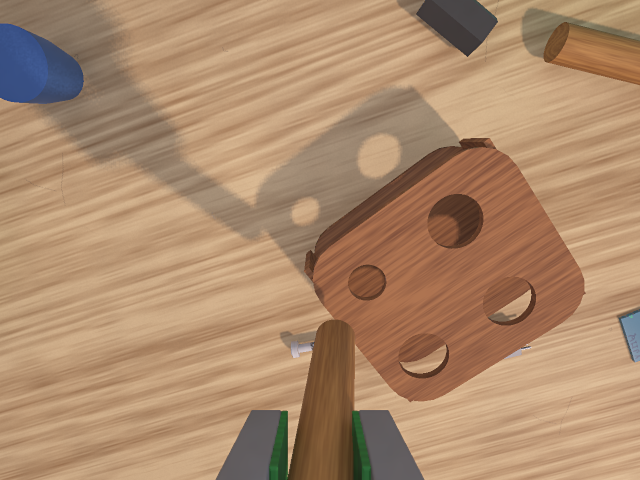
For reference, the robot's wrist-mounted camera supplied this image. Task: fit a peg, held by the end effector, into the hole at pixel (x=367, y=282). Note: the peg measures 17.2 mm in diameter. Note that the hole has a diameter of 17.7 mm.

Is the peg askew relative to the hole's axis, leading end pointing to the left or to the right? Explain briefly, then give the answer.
Leading end at (335, 336)
50 mm back along its center line: (326, 424)
If it were straight, that would be at (342, 418)
The difference has a component of 16.7 px to the left
At about 3.23 px/mm, that's 16.7 / 3.23 = 5.2 mm
Its tail end leans asin(5.2 / 50) = 6° that way, so its leading end points to the right
=> Right

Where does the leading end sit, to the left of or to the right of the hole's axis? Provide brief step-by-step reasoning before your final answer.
Leading end at (335, 336), hole at (367, 282)
Gap along the axis ≈ 15.3 mm
Pushed straight in, it lands at (334, 320)
Its miss has a component of 39.4 px to the left
Scale that way ≈ 2.14 px/mm
Offset = 39.4 / 2.14 = 18.4 mm
=> Left

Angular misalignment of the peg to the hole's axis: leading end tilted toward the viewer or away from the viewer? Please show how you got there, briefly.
Leading end at (335, 336)
50 mm back along its center line: (326, 424)
If it were straight, that would be at (342, 418)
The difference has a component of 3.8 px away from the viewer
At about 2.76 px/mm, that's 3.8 / 2.76 = 1.4 mm
Its tail end leans asin(1.4 / 50) = 2° that way, so its leading end points toward the viewer
=> Toward

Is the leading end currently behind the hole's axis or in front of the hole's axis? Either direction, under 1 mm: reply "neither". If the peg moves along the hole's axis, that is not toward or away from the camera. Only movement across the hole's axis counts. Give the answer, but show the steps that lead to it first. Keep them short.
Leading end at (335, 336), hole at (367, 282)
Gap along the axis ≈ 15.3 mm
Pushed straight in, it lands at (334, 320)
Its miss has a component of 31.5 px away from the viewer
Scale that way ≈ 1.98 px/mm
Offset = 31.5 / 1.98 = 15.9 mm
=> Behind
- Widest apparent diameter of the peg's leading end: 39 px
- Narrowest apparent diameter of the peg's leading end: 34 px
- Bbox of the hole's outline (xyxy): [348, 264, 386, 300]
